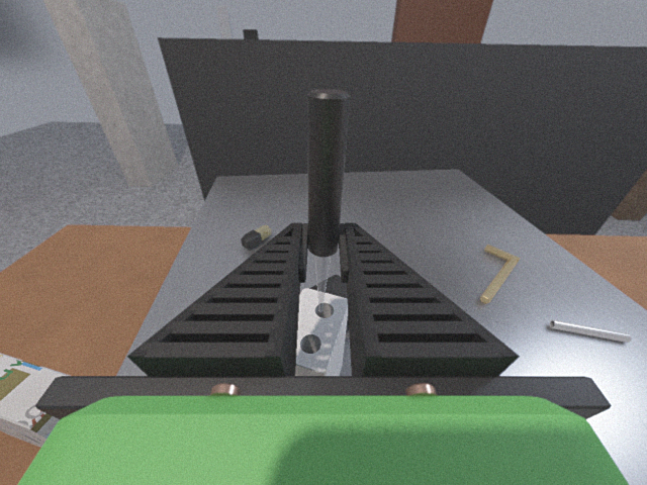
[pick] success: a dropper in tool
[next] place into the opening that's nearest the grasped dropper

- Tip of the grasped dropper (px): (320, 311)
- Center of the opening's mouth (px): (324, 310)
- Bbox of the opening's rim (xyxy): [314, 302, 333, 318]
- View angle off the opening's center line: 38.4°
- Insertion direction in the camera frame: [-0.01, 0.80, 0.60]
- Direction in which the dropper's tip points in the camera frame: [-0.03, 0.81, 0.59]
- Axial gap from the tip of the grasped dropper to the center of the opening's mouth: 7 mm
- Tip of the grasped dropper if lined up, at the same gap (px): (324, 301)
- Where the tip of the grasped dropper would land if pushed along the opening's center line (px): (320, 320)
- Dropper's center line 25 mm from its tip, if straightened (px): (321, 272)
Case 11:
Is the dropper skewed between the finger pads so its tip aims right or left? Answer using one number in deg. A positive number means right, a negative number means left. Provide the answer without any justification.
-1.8
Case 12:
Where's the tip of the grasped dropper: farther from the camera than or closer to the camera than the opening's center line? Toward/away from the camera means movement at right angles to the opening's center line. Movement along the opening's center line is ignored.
Closer
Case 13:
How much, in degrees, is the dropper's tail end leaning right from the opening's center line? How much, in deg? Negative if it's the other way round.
0.9
